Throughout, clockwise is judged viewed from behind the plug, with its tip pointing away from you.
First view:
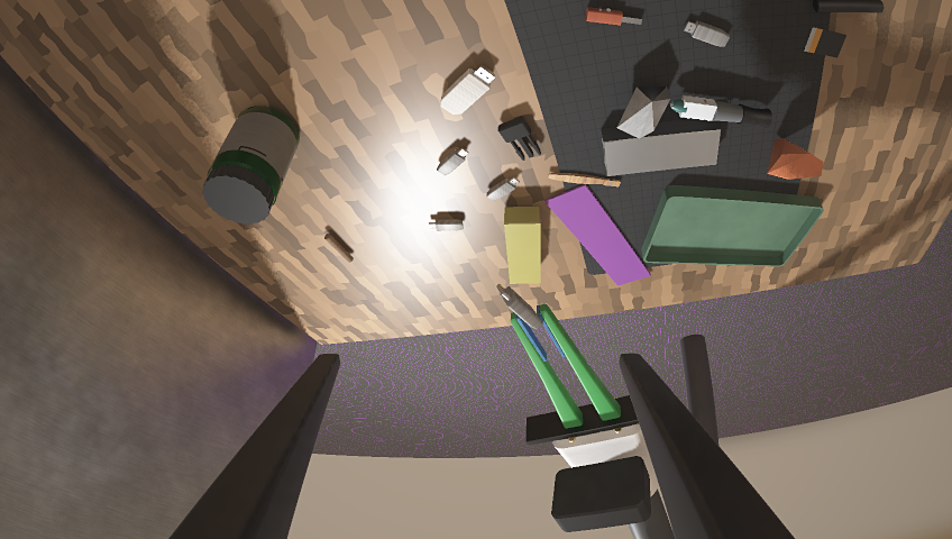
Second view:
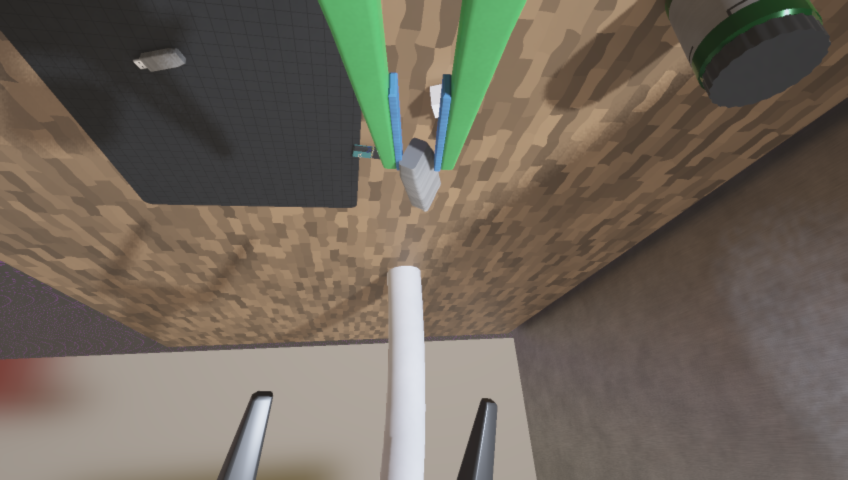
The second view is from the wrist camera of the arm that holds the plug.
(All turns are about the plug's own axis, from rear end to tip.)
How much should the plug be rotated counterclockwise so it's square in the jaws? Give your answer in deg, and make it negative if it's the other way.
26
